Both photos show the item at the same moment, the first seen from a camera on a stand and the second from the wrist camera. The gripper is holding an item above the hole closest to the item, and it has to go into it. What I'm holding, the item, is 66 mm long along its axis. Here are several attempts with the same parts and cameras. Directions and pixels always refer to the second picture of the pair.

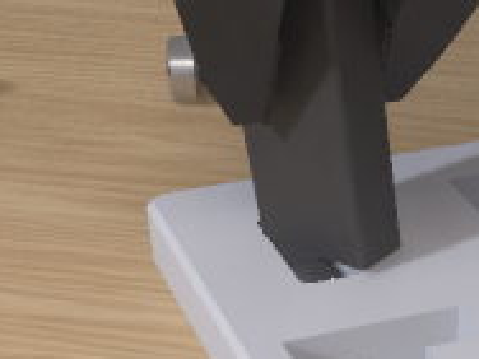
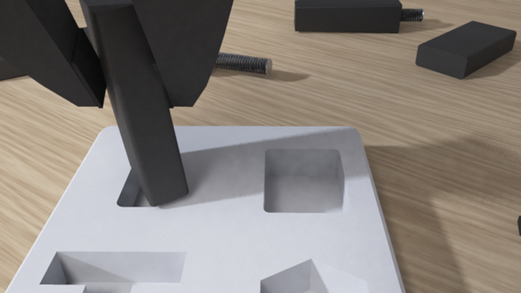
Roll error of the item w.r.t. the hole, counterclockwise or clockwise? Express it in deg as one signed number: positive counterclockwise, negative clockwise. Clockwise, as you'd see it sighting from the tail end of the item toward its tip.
27.6
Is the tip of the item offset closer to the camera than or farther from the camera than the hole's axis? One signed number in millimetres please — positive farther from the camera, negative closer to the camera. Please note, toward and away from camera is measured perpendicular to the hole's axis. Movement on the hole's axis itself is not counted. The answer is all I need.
-3.5
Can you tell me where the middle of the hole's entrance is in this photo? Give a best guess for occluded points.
[149, 177]
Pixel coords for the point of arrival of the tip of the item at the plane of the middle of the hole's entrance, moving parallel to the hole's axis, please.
[158, 181]
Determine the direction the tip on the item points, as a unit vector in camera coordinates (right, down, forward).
[0.10, 0.84, 0.54]

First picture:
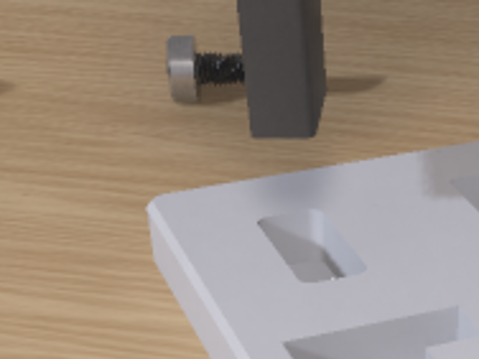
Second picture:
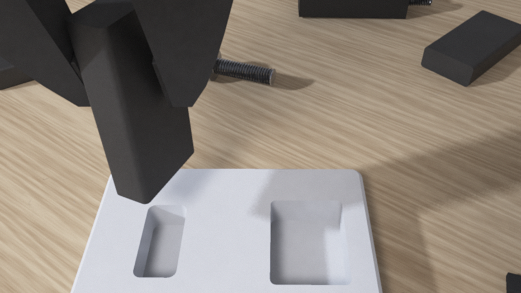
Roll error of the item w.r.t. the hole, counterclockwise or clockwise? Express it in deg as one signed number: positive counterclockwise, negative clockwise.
-24.3
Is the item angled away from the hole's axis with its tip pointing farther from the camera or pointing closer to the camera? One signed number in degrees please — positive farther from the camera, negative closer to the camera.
-3.1
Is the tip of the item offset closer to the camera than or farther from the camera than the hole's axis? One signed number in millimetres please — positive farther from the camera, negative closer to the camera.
10.7
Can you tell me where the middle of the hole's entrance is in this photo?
[161, 239]
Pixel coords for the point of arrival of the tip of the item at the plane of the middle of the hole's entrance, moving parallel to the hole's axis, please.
[168, 215]
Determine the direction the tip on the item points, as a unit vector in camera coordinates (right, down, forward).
[0.01, 0.76, 0.65]

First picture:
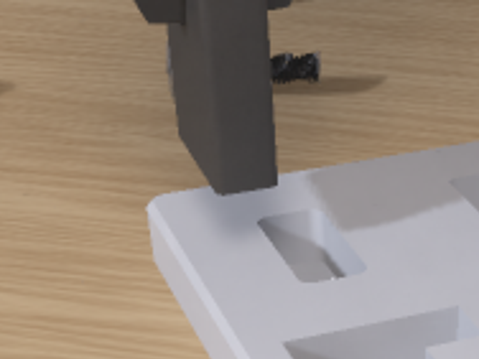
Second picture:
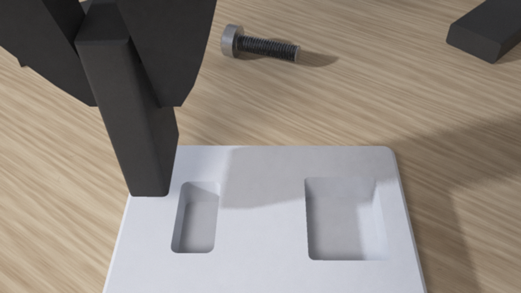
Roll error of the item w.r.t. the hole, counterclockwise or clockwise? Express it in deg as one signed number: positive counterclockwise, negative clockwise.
0.0
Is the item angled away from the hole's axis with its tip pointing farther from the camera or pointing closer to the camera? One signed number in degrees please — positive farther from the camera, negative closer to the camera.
2.8
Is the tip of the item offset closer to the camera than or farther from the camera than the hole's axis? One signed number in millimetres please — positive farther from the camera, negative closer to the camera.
14.9
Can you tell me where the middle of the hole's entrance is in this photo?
[196, 215]
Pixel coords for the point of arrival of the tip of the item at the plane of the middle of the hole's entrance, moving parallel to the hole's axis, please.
[163, 193]
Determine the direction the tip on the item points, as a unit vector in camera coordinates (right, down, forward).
[0.01, 0.66, 0.75]

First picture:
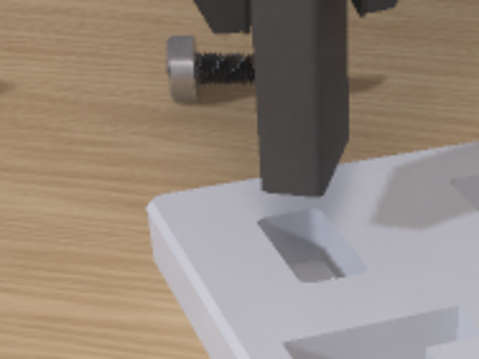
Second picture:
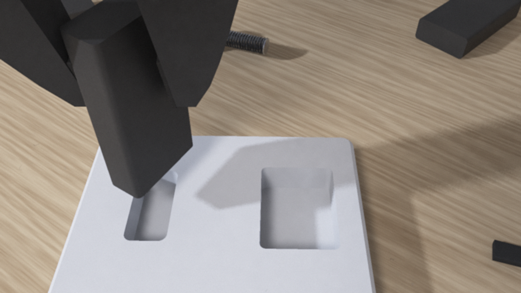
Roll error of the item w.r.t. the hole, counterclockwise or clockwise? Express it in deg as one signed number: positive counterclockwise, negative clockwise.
-31.2
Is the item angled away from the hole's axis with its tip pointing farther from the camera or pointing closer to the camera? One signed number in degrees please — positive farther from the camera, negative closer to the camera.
2.0
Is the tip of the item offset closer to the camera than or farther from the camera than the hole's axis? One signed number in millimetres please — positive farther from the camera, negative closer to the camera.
5.5
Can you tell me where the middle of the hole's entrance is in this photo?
[152, 203]
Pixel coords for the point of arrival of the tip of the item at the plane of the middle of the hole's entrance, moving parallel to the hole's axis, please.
[160, 190]
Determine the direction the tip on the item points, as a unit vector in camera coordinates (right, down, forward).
[-0.02, 0.67, 0.74]
